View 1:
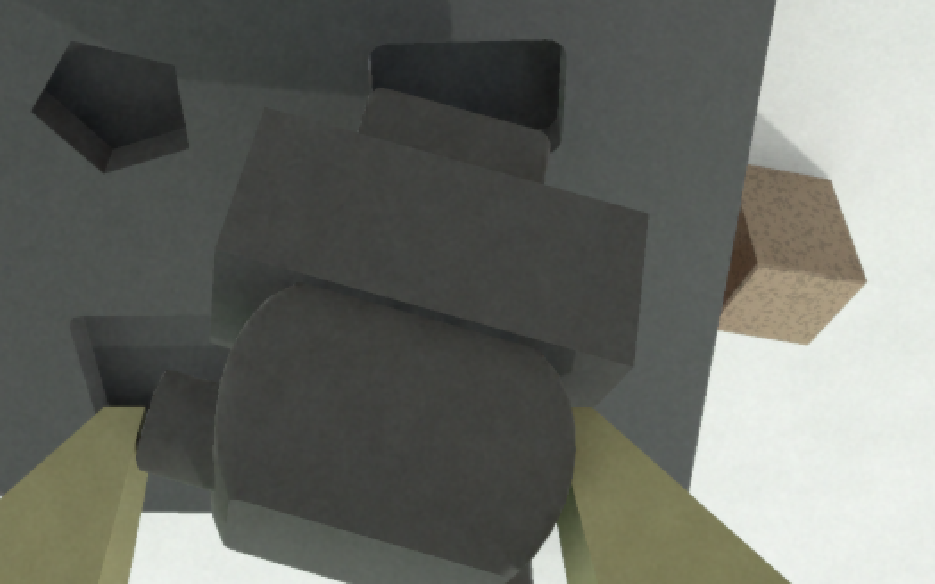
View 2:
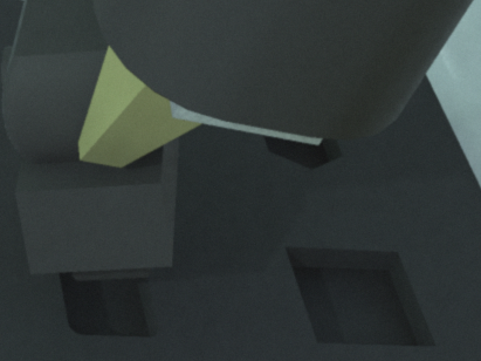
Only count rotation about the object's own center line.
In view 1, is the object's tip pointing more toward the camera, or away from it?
Away

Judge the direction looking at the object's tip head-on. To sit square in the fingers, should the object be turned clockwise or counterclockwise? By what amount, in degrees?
Clockwise, 7°

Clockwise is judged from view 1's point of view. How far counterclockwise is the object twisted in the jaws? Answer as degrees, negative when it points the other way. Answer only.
-7
